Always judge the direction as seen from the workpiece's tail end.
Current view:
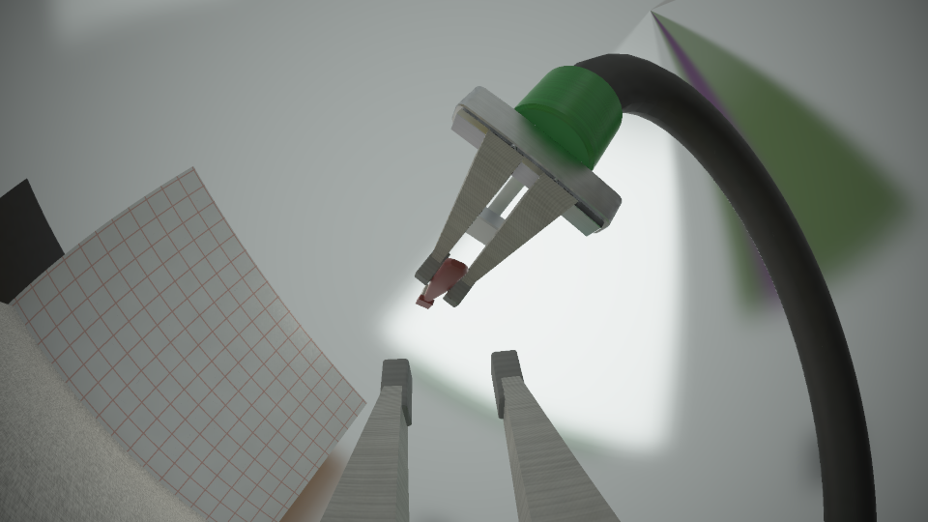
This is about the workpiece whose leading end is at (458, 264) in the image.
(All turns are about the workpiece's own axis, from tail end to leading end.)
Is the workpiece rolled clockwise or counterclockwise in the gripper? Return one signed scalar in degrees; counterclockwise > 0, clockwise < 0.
-15

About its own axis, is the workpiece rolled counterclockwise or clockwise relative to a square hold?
Clockwise
